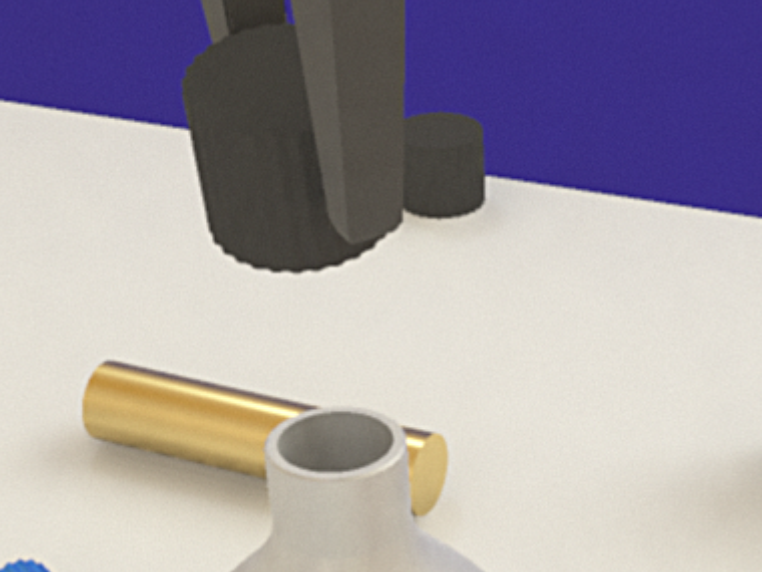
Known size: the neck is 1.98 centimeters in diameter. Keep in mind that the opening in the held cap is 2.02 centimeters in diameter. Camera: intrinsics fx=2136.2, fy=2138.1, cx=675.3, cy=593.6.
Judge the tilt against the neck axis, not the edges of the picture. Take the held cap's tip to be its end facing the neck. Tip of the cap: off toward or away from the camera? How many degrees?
Away, 11°

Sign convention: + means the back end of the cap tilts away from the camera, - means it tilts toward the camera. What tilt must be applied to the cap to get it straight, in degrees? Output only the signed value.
+11
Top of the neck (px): (335, 441)
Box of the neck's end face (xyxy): [264, 405, 406, 479]
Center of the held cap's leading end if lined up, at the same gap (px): (313, 196)
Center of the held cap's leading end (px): (302, 214)
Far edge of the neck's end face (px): (332, 405)

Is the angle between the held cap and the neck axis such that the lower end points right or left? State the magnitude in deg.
Right, 3°
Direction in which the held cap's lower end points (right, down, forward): [0.00, 0.68, 0.74]
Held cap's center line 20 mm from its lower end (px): (281, 80)
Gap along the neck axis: 37 mm

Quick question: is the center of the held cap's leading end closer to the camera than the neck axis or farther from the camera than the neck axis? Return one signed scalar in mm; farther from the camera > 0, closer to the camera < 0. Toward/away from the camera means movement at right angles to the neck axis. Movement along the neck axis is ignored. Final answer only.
-5

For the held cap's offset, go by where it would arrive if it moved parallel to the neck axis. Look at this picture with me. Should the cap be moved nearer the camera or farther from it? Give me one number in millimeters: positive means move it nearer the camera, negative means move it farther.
-5 mm
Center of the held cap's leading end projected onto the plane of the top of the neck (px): (325, 462)
